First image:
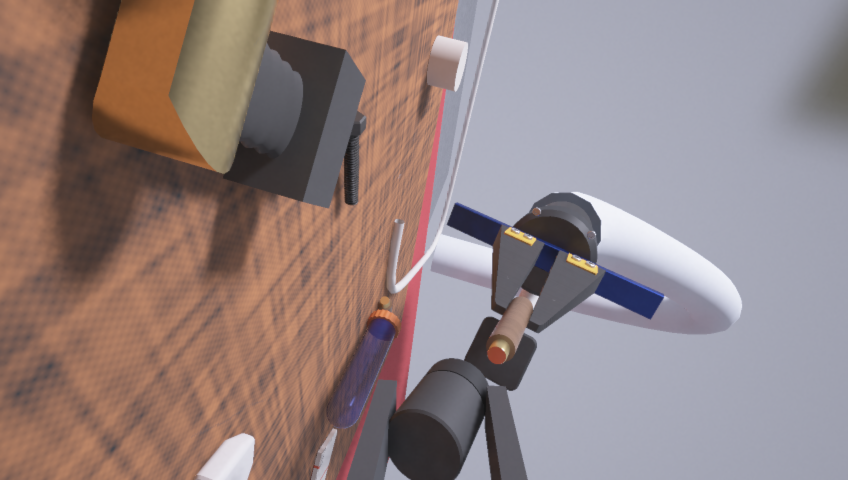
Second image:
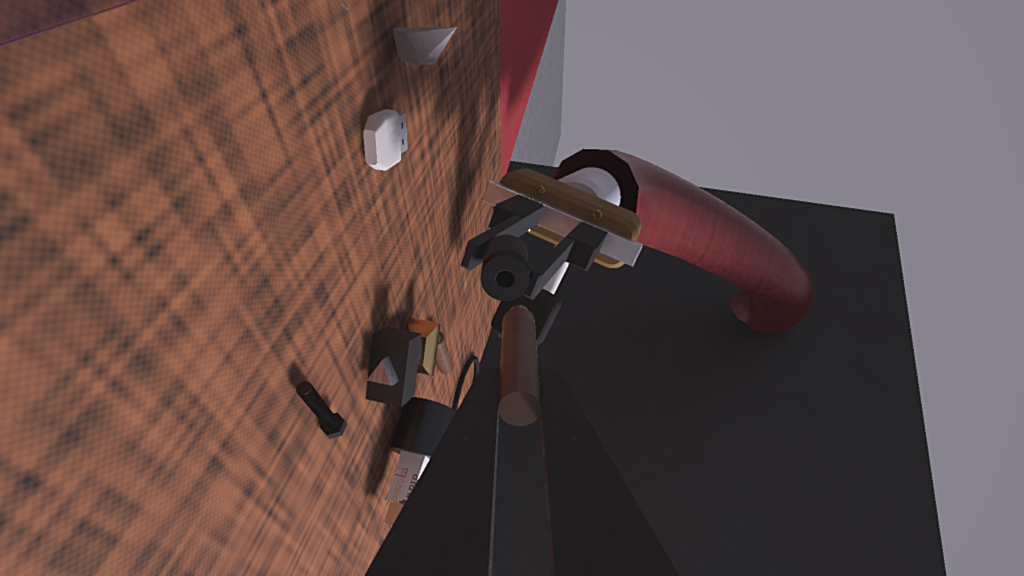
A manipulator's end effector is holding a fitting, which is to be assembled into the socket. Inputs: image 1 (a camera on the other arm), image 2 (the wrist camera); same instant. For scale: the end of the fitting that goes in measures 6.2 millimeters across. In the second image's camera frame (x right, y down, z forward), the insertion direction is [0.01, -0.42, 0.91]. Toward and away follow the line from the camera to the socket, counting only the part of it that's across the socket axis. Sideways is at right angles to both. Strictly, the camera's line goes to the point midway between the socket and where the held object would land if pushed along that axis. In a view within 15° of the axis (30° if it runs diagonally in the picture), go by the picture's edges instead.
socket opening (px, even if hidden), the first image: (457, 390)
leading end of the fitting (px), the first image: (496, 355)
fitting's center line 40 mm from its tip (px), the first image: (519, 312)
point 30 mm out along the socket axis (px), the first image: (486, 343)
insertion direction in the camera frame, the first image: [-0.37, 0.19, -0.91]
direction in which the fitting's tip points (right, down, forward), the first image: [-0.37, 0.19, -0.91]
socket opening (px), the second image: (505, 279)
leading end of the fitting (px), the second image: (518, 313)
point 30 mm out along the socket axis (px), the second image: (503, 319)
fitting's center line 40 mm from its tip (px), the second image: (519, 393)
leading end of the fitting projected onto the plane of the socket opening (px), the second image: (518, 278)
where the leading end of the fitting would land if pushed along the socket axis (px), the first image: (473, 401)
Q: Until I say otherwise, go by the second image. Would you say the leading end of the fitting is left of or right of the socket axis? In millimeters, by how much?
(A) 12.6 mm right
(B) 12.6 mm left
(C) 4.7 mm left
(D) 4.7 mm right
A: D
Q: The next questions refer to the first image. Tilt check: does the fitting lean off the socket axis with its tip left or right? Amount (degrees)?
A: 0°
